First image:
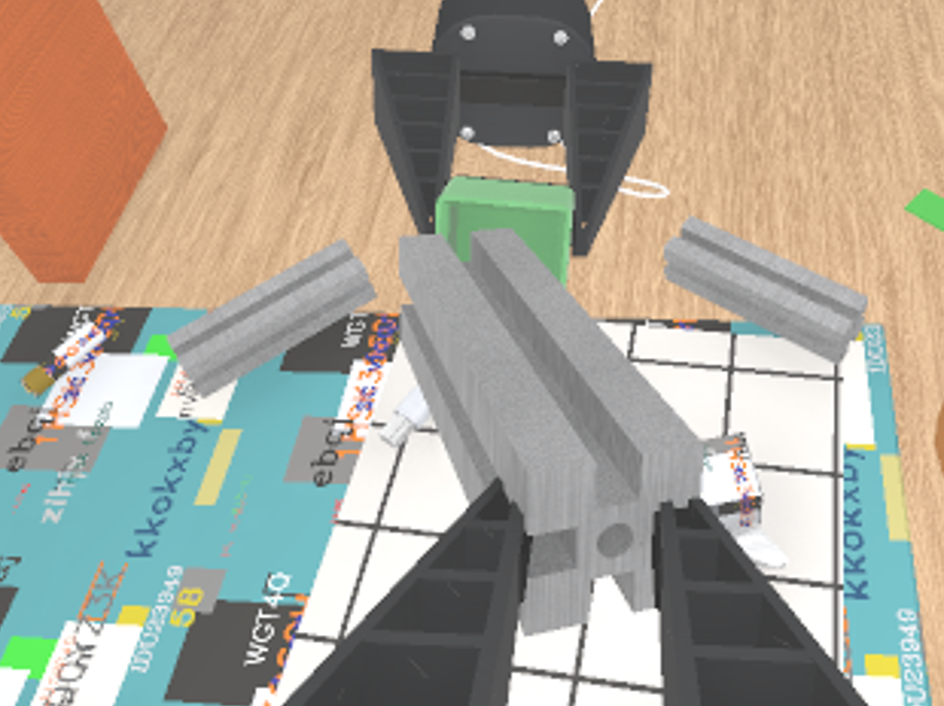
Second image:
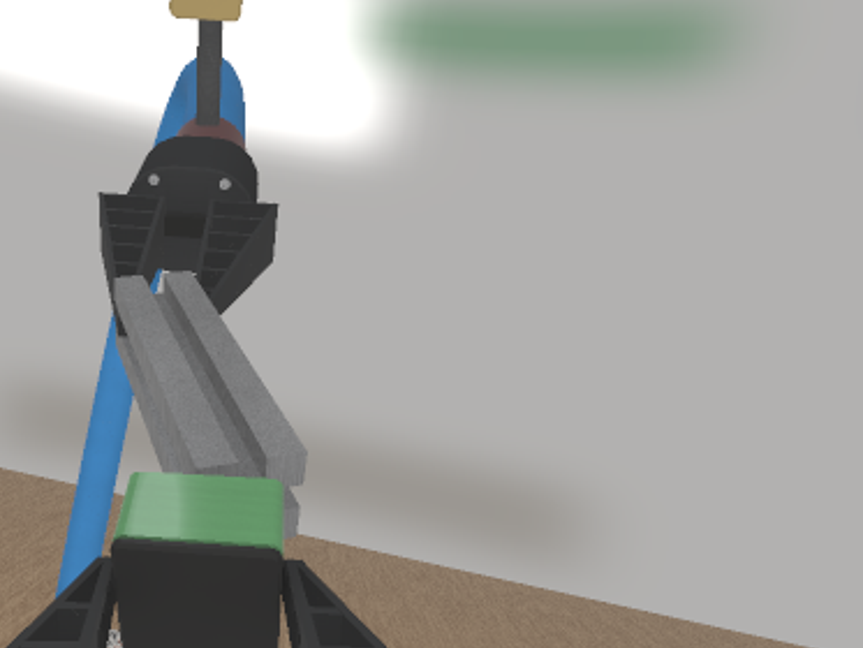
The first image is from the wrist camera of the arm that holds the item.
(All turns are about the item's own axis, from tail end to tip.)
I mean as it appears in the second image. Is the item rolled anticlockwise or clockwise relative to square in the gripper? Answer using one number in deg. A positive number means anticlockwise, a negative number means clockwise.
0
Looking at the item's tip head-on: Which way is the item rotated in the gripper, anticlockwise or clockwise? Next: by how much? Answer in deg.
0°
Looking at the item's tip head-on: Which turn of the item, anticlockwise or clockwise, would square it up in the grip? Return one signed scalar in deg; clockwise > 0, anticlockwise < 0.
0
